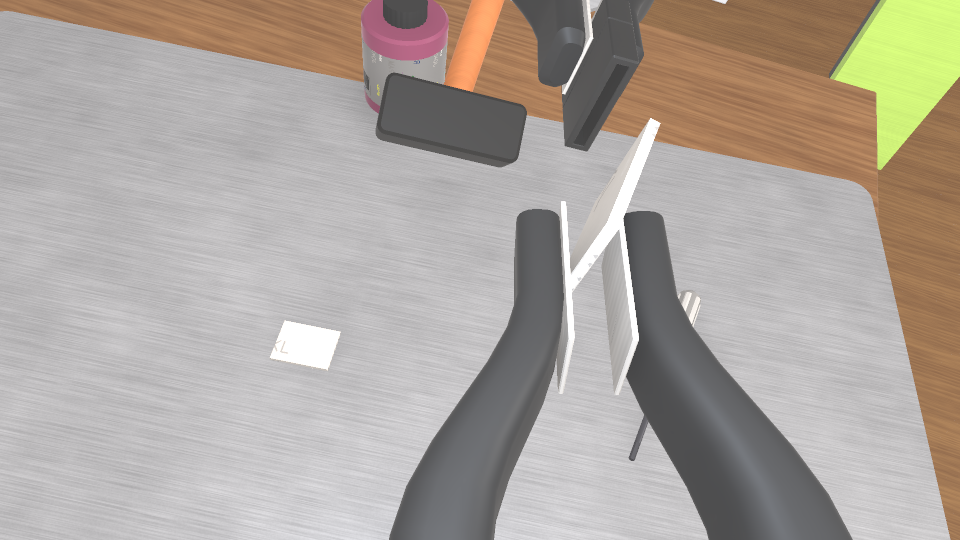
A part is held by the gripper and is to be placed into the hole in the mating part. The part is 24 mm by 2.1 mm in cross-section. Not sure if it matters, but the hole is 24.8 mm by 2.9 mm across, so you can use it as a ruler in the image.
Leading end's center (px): (625, 164)
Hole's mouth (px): (599, 108)
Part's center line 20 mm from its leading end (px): (599, 226)
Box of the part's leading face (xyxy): [595, 117, 660, 206]
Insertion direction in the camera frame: [0.04, -0.81, 0.58]
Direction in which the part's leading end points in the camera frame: [0.38, -0.66, 0.65]
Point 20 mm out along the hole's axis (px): (605, 169)
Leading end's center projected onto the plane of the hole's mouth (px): (614, 79)
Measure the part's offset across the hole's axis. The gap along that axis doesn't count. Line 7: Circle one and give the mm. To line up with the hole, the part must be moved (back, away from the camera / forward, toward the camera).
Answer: Back, away from the camera, 7.5 mm
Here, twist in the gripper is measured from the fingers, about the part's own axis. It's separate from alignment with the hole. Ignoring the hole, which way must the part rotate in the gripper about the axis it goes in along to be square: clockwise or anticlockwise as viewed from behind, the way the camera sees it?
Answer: anticlockwise
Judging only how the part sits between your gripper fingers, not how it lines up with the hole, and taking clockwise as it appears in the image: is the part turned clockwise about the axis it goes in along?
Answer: Yes
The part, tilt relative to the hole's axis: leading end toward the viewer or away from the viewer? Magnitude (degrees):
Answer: 13° away
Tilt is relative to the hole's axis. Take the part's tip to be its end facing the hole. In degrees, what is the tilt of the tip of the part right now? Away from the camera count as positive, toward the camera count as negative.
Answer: +13°
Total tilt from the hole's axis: 22°
